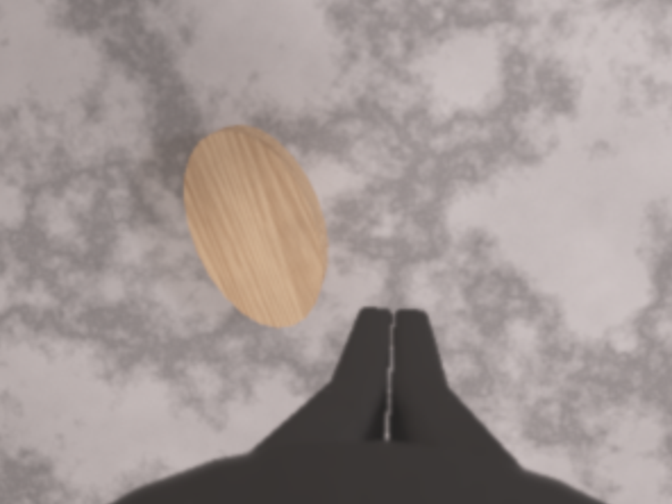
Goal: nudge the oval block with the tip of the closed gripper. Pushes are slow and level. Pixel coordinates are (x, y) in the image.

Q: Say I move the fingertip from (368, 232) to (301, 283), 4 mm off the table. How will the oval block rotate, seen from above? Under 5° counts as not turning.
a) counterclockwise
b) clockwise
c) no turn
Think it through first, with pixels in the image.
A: In the image, it goes mostly left.
The center of mass is at (259, 224). Projected to the push's height, it's at (262, 220).
The push's line passes below the center of mass.
Pushing left, below the center of mass, turns it clockwise.
Answer: b
